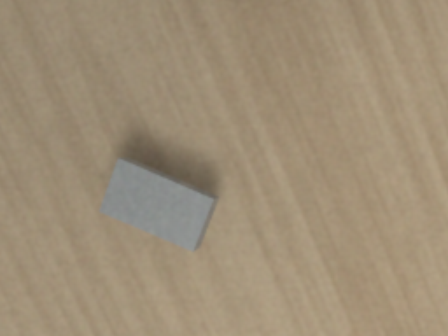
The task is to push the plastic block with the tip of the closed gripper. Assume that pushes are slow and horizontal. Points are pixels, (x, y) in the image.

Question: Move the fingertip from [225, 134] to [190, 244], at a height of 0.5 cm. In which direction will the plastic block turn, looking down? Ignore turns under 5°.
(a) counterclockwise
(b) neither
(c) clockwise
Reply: c
